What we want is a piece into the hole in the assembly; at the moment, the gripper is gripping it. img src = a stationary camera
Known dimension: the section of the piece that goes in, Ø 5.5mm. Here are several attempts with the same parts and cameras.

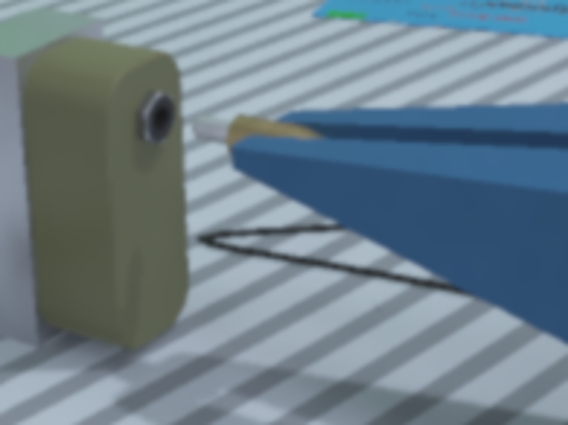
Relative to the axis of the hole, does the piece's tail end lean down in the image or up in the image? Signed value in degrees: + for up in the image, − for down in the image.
0
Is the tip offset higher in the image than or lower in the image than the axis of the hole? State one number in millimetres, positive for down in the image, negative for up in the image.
0.0
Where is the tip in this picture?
[197, 126]

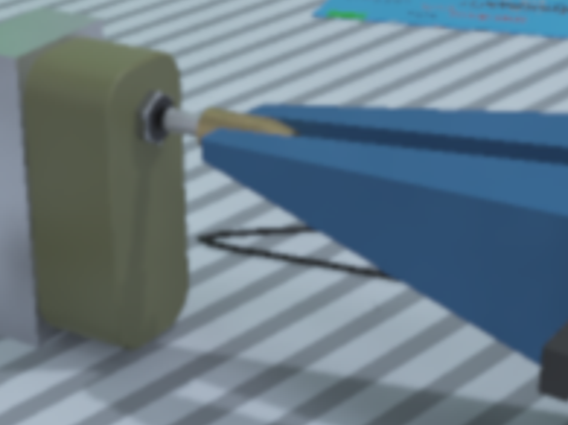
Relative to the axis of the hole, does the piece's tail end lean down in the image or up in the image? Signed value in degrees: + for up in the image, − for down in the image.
0
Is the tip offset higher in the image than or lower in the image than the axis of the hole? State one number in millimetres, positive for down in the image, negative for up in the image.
-0.2
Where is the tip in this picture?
[168, 119]

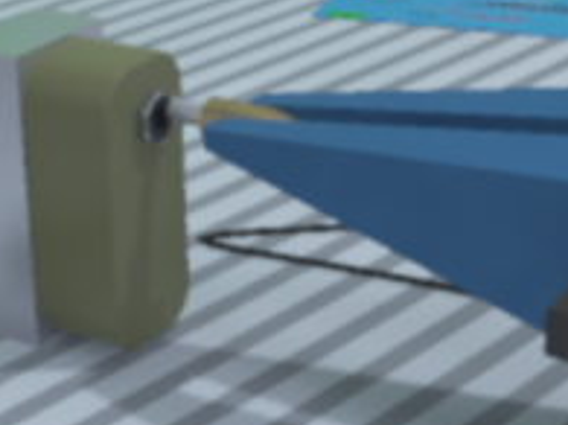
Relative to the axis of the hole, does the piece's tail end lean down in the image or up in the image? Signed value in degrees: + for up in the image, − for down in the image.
0
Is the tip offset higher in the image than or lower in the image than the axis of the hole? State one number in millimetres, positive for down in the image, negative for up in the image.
-2.8
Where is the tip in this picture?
[171, 108]

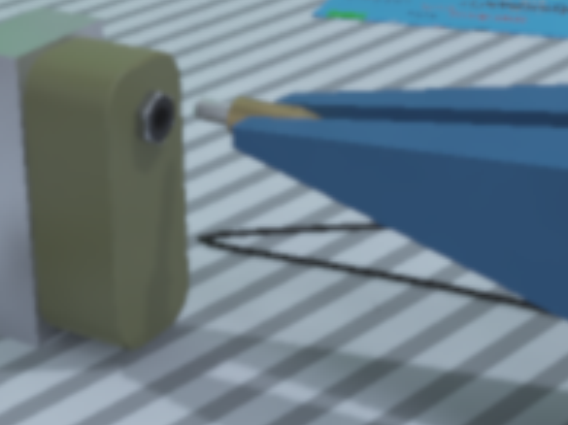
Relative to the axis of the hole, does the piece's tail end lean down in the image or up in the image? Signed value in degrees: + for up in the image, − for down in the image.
0
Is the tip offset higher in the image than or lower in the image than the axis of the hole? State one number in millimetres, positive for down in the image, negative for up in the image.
-4.1
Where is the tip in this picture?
[198, 108]

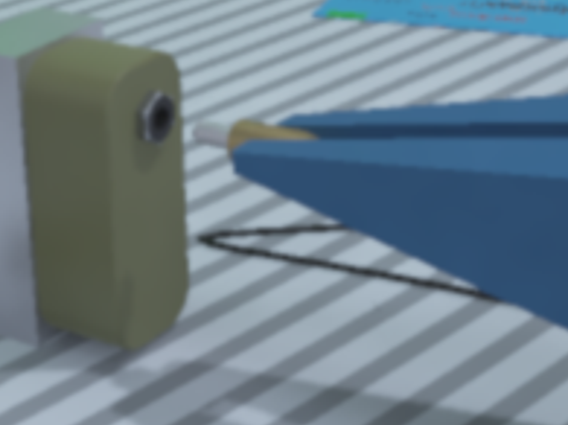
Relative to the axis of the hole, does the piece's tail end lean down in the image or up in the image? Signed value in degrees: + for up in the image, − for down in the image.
0
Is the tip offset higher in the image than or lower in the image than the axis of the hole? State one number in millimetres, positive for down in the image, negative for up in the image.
1.0
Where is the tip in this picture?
[197, 131]

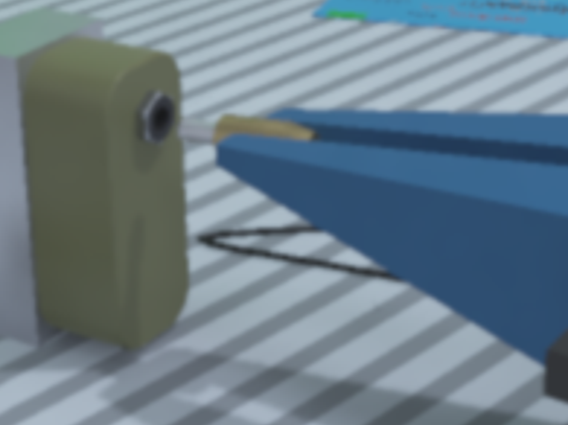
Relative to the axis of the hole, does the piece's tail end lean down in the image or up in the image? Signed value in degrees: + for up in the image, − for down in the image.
4
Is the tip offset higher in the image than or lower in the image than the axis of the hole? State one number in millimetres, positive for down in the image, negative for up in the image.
1.3
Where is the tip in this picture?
[182, 128]

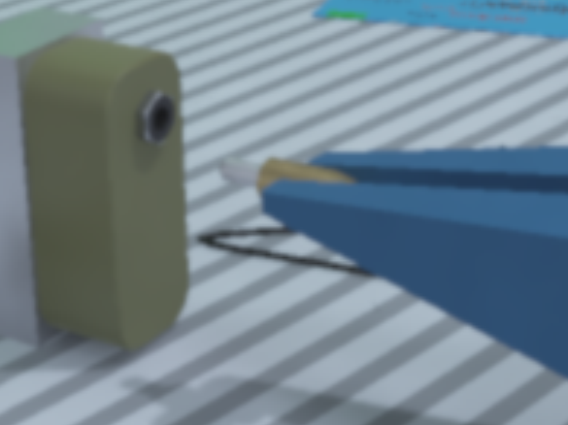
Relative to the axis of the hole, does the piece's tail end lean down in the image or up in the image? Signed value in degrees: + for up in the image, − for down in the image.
0
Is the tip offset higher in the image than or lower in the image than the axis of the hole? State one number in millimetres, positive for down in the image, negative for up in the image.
7.8
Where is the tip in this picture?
[224, 168]

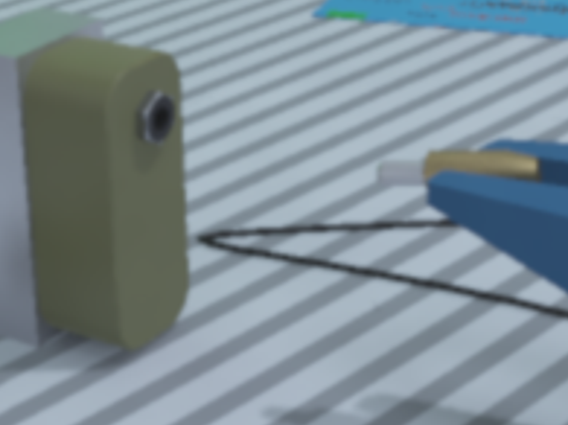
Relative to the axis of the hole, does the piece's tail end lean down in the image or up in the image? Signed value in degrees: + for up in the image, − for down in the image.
12
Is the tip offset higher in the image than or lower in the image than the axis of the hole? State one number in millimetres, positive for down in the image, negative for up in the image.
1.6
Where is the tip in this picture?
[379, 173]
